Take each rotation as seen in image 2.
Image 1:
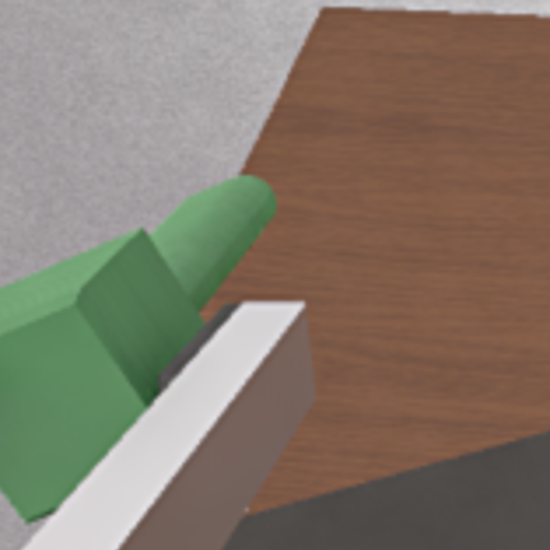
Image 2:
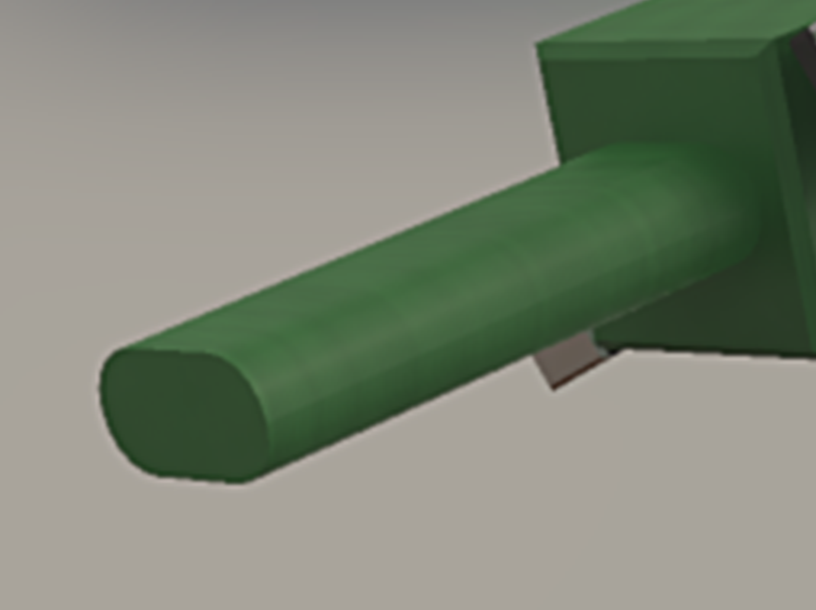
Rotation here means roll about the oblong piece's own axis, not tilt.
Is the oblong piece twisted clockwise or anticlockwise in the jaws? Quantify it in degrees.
clockwise, 23°
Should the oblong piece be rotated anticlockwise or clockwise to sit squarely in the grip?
anticlockwise
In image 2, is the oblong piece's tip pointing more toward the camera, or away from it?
toward
